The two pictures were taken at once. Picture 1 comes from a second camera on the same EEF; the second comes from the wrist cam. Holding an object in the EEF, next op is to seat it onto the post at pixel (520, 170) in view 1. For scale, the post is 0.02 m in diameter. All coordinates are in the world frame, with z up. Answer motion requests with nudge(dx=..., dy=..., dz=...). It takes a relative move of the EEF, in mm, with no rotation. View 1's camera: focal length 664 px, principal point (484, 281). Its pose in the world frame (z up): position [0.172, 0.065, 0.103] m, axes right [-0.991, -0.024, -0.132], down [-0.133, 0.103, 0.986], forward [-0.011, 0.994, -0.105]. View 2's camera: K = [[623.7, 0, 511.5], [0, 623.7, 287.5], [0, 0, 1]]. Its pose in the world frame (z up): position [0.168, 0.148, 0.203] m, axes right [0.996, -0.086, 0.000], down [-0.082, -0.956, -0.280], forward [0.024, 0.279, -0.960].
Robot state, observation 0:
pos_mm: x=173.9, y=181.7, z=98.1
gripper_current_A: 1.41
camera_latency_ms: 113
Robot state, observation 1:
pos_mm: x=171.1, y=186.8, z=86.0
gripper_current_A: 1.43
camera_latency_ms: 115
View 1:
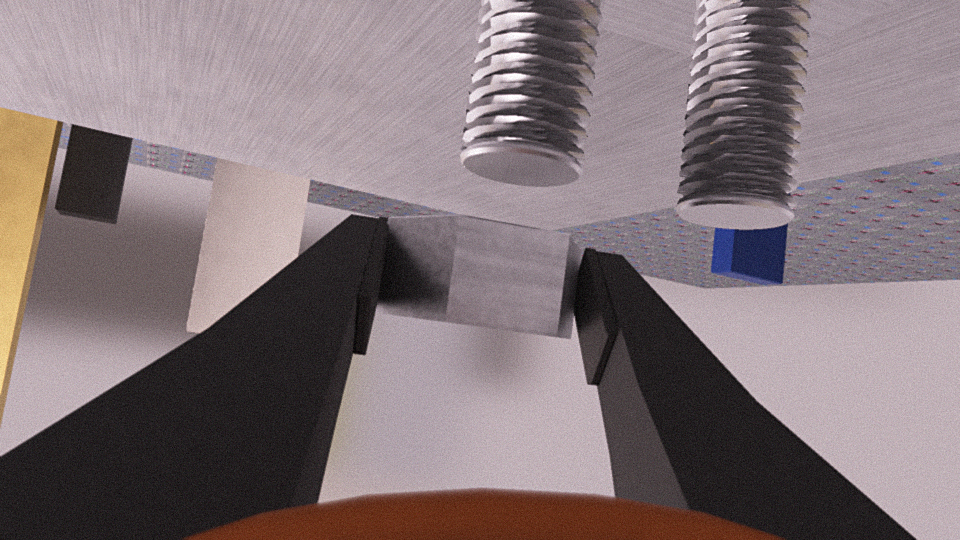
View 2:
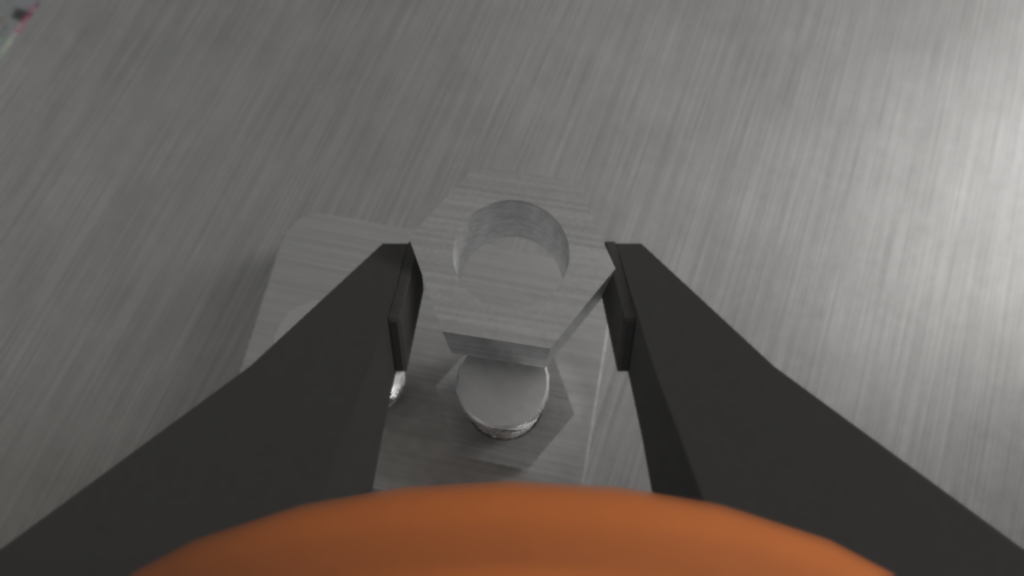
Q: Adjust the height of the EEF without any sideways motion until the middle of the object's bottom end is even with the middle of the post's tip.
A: nudge(dx=0.0, dy=0.0, dz=-7.3)
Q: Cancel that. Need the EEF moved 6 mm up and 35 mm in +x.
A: nudge(dx=35.0, dy=0.0, dz=6.0)
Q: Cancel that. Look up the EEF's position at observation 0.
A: x=173.9, y=181.7, z=98.1
